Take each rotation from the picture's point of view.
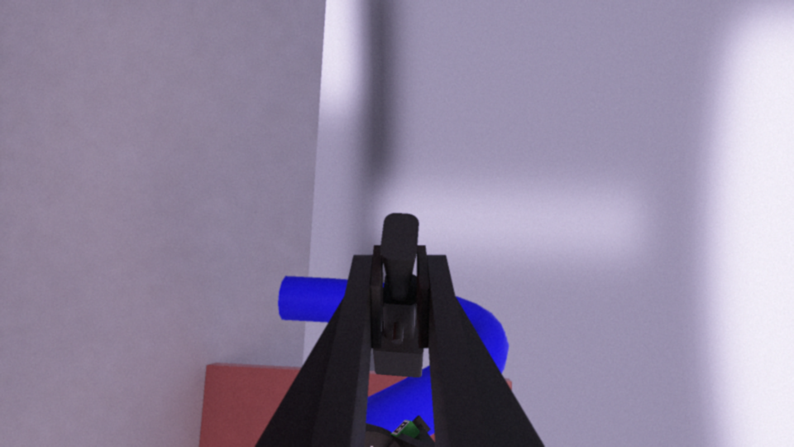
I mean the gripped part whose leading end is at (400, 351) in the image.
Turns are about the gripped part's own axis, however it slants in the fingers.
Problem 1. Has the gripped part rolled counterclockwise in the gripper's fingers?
no
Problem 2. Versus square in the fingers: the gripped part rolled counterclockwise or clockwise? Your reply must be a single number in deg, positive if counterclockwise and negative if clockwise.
-5
